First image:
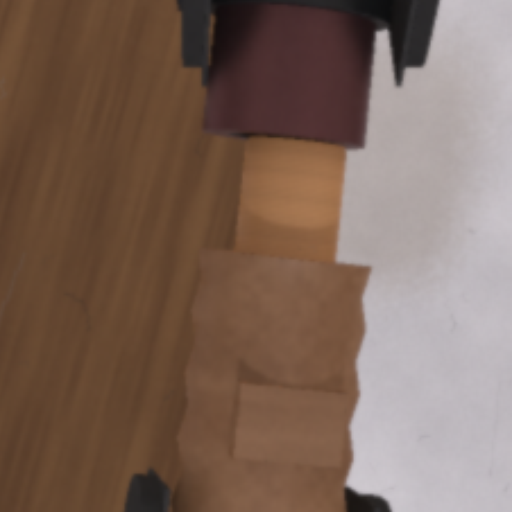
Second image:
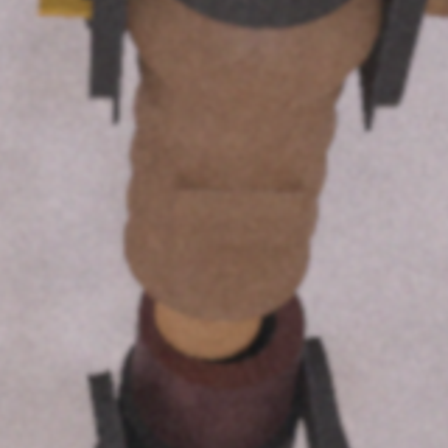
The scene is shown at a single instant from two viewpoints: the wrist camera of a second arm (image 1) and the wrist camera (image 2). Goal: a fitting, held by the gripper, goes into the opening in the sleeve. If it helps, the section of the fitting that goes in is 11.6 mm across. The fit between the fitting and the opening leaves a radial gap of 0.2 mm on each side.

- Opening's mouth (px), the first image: (283, 139)
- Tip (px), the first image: (296, 142)
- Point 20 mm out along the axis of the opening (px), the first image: (264, 313)
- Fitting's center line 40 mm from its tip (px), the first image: (260, 494)
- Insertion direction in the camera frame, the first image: [0.11, -0.99, 0.10]
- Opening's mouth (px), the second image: (221, 317)
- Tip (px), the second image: (206, 316)
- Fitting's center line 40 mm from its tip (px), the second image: (239, 74)
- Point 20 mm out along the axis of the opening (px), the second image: (238, 205)
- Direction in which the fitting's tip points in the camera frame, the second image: [-0.03, 0.66, 0.75]
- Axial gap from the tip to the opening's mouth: 0.1 mm
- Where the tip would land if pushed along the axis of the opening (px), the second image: (206, 316)
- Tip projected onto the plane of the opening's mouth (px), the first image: (297, 141)
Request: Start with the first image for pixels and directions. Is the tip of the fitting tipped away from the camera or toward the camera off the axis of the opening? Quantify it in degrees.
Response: 0°
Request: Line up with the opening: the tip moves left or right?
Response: Left
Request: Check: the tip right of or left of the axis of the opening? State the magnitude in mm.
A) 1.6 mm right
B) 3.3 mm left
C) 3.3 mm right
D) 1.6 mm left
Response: A
